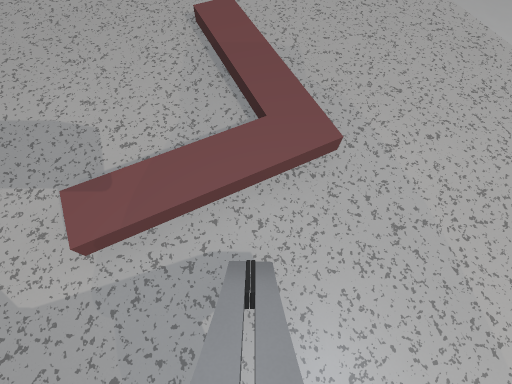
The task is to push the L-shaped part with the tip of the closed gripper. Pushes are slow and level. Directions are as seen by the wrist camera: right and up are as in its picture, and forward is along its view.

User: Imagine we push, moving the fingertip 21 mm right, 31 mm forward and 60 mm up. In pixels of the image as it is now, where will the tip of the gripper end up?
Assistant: (294, 128)

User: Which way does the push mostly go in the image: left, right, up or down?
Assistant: up

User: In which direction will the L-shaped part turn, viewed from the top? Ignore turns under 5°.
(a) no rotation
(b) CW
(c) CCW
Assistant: c
